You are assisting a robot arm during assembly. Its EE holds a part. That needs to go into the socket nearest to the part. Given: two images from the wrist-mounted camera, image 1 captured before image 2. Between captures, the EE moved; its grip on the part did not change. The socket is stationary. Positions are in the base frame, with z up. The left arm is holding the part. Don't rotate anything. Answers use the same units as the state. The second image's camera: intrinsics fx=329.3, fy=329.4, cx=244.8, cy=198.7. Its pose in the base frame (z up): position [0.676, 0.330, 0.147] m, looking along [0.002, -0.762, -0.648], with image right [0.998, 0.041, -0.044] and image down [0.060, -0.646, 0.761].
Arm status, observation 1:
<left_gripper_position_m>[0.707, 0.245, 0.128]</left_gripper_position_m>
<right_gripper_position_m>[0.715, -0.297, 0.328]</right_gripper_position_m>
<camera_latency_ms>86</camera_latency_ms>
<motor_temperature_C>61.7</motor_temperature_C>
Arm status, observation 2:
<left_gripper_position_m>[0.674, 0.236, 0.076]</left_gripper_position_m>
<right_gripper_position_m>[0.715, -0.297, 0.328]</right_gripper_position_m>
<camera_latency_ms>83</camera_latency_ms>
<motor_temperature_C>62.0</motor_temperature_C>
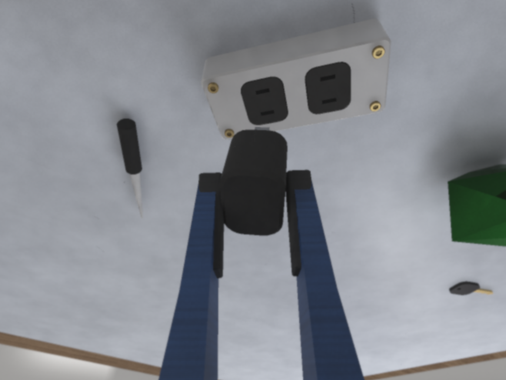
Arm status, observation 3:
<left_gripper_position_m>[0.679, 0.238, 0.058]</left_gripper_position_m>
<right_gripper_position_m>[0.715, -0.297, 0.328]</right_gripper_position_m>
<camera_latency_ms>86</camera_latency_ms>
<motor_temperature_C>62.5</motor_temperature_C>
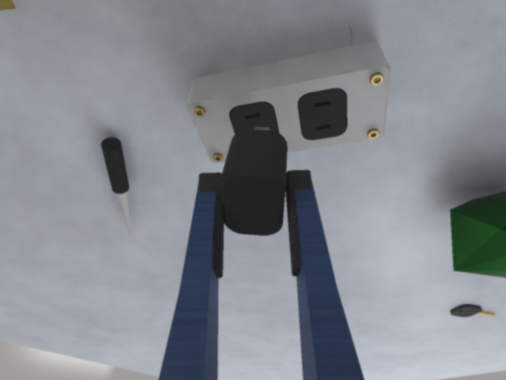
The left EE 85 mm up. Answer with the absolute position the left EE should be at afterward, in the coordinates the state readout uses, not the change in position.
[0.679, 0.238, 0.143]
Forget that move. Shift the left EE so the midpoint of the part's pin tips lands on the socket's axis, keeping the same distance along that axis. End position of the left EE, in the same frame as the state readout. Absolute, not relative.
[0.676, 0.236, 0.058]
